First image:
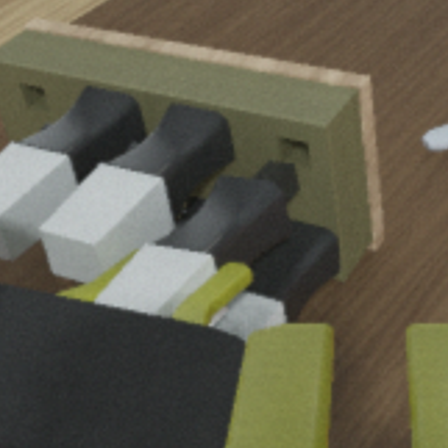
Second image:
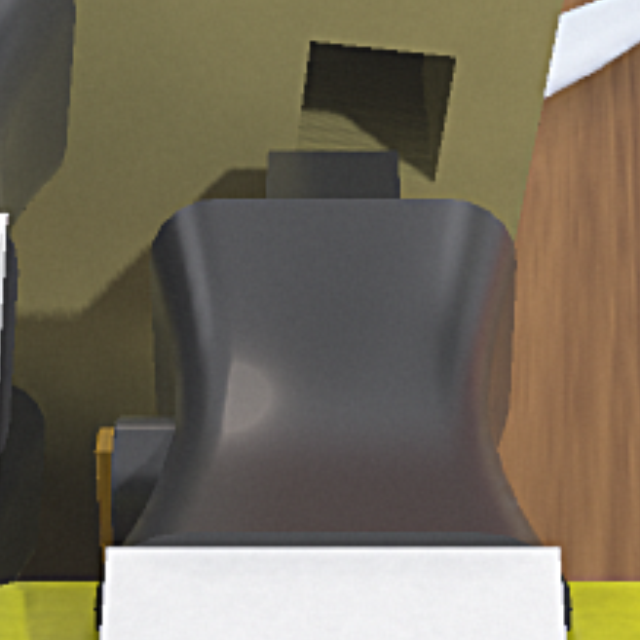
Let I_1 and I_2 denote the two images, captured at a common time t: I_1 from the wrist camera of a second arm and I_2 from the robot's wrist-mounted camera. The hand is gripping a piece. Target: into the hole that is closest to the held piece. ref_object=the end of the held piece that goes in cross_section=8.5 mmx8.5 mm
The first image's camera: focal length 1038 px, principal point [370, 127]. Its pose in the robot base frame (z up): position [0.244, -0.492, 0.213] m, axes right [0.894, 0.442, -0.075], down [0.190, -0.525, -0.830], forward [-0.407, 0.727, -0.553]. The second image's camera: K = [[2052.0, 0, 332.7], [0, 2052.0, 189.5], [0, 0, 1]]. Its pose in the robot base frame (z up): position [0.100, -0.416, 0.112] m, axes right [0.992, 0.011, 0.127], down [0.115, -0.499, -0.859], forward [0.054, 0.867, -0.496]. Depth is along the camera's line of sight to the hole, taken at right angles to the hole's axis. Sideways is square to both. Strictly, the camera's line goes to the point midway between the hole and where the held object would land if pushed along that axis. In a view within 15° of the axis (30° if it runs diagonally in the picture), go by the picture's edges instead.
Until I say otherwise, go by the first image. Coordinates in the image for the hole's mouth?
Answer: [294, 153]
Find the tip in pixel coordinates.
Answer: [285, 174]
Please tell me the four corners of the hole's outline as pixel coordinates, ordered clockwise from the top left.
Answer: [277, 136], [307, 142], [311, 171], [281, 164]
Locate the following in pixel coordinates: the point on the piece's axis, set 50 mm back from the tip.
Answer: [181, 282]
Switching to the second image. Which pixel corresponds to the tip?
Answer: [333, 204]
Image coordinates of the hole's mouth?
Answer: [373, 113]
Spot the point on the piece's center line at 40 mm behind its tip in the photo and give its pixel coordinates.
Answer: [333, 586]
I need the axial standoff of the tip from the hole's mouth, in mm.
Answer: 3.1 mm
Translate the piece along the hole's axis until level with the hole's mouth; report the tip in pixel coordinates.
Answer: [332, 181]
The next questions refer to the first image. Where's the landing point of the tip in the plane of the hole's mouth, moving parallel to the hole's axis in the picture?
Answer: [290, 168]
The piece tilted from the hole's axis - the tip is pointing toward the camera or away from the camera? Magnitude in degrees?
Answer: Away, 1.1 deg
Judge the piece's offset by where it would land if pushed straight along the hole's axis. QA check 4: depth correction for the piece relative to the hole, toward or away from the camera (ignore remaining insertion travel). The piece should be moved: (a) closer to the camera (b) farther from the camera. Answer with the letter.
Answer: a
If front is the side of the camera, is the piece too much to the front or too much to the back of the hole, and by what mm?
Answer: Too much to the back, 5.6 mm.
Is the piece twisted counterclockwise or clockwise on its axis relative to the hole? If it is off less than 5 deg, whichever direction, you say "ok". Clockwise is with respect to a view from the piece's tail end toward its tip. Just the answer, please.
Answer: Counterclockwise
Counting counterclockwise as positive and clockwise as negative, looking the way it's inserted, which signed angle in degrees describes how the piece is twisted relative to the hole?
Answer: 7.3°
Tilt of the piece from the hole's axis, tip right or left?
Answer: Right
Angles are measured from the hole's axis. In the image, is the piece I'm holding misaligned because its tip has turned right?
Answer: Yes
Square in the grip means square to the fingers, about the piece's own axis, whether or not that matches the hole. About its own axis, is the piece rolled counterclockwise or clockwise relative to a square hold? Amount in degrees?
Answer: 0.0 deg
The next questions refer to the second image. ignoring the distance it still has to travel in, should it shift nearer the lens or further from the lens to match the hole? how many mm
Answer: nearer the lens, 5.0 mm
